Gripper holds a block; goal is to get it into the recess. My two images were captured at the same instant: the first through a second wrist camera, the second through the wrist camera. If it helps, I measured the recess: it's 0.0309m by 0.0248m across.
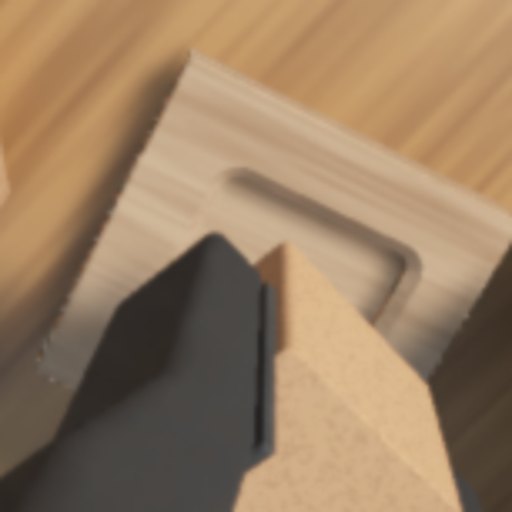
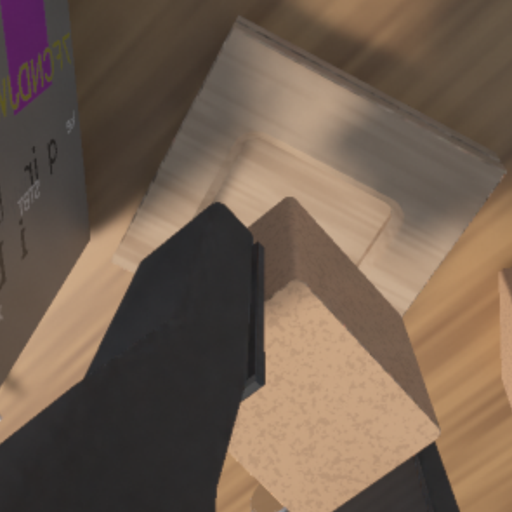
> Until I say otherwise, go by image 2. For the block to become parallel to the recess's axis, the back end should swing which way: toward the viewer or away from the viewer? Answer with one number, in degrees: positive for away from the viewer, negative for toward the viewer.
5
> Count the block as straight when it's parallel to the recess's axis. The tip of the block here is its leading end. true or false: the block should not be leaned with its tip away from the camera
true
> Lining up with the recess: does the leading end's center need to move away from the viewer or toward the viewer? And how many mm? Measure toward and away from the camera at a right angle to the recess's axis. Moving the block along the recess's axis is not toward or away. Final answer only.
0.7 mm away
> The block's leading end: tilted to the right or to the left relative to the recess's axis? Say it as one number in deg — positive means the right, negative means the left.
-4
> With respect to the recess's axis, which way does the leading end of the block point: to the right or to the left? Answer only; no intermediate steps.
Left
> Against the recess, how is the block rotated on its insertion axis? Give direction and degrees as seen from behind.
Clockwise 22°
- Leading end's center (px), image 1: x=292, y=369
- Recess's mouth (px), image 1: x=285, y=292
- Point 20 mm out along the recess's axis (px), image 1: x=299, y=350
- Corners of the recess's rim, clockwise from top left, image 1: x=229, y=174, x=416, y=263, x=336, y=398, x=153, y=319
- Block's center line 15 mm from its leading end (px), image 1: x=295, y=438
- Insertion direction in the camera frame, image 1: [-0.08, -0.18, 0.98]
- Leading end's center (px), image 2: x=294, y=300
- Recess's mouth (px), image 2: x=292, y=227
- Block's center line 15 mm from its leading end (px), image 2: x=299, y=357
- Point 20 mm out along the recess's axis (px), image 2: x=287, y=288
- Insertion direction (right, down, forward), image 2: [0.08, -0.32, 0.94]
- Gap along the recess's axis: 23.9 mm
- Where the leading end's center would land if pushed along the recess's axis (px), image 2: x=299, y=225
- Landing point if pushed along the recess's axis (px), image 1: x=276, y=296
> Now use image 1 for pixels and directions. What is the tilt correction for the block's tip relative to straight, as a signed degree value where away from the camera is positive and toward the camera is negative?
+3°
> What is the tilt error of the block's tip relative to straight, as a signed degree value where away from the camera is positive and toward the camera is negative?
-3°
